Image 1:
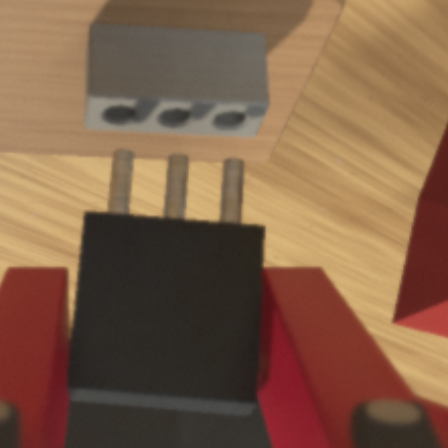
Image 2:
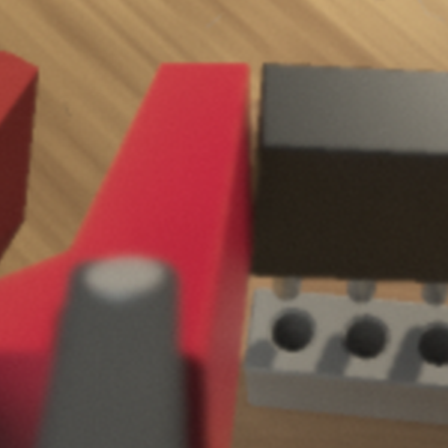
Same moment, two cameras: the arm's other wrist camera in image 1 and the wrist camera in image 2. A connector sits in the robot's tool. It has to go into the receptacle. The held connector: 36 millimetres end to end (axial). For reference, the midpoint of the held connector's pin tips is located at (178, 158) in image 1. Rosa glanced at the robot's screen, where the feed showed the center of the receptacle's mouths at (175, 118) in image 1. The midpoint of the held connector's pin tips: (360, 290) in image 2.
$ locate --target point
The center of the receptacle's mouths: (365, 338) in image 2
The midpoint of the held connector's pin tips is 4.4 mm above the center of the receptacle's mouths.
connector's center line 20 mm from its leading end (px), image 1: (168, 290)
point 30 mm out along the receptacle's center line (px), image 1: (179, 317)
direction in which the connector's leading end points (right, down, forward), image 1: [0.09, -0.94, 0.32]
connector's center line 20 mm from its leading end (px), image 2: (382, 198)
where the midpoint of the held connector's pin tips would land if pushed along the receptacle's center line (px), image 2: (360, 305)
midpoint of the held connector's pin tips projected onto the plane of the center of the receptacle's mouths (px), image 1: (178, 131)
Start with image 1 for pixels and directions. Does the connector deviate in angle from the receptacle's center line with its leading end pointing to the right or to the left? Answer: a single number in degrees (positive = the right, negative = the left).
5
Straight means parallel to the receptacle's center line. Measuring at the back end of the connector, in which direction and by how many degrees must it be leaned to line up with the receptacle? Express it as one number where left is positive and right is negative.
-5°
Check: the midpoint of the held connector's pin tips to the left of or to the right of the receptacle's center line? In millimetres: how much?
0 mm
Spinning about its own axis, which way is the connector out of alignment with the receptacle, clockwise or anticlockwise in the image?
It's out anticlockwise.
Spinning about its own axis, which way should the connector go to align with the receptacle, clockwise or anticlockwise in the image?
It should go clockwise.
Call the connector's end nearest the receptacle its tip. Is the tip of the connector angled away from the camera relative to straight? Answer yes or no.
no
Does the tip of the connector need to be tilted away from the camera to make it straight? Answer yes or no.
yes
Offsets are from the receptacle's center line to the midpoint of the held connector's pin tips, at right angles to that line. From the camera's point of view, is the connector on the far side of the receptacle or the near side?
The far side
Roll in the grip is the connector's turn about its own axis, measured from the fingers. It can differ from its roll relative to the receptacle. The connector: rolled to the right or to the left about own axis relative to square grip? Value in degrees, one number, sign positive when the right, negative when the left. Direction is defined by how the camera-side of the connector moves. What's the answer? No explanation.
0
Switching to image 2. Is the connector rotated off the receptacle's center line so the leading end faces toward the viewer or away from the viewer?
toward
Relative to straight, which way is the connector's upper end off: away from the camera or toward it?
Its upper end is off away from the camera.
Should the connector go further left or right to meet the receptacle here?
right
